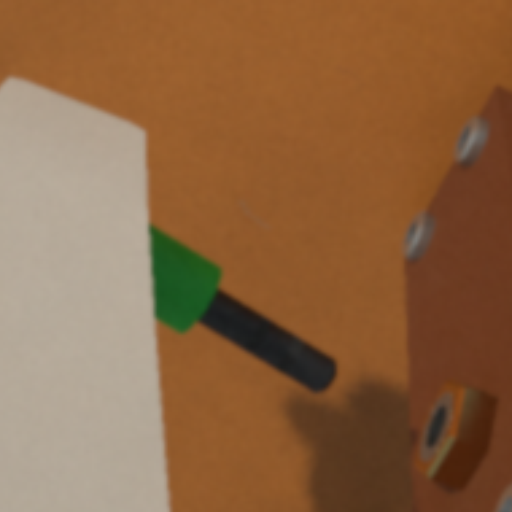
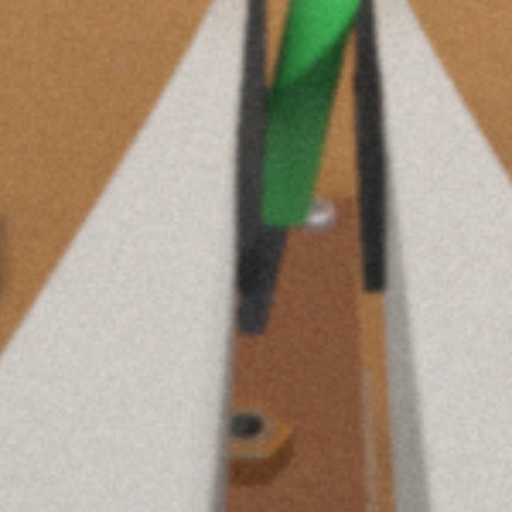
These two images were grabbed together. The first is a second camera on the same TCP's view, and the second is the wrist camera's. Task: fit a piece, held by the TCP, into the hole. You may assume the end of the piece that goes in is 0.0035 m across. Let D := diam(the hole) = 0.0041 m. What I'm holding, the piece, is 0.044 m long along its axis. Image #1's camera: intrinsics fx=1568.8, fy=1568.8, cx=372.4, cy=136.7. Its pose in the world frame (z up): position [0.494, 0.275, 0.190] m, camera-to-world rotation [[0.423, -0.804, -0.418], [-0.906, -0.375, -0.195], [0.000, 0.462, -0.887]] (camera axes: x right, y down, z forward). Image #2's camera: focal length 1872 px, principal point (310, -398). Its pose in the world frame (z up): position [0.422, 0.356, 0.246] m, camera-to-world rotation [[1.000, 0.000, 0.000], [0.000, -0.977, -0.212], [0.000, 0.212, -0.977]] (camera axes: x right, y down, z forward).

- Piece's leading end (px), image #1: (329, 379)
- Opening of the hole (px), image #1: (436, 426)
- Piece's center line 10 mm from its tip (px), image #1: (238, 323)
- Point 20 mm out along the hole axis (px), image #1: (235, 350)
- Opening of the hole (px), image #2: (243, 426)
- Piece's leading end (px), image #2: (249, 329)
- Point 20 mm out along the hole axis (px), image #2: (242, 251)
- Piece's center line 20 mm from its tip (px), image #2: (288, 153)
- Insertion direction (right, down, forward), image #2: [0.00, 0.98, 0.21]
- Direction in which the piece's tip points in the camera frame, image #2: [-0.20, 0.96, 0.20]
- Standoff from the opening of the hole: 11.1 mm
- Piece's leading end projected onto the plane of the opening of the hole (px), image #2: (250, 425)
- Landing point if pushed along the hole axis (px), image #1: (439, 420)
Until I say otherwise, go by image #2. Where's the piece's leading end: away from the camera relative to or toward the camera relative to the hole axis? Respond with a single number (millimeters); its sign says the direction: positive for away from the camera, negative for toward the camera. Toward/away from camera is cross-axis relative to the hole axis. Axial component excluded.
+0.1
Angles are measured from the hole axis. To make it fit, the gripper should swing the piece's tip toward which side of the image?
Right
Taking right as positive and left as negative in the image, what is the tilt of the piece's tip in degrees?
-12°
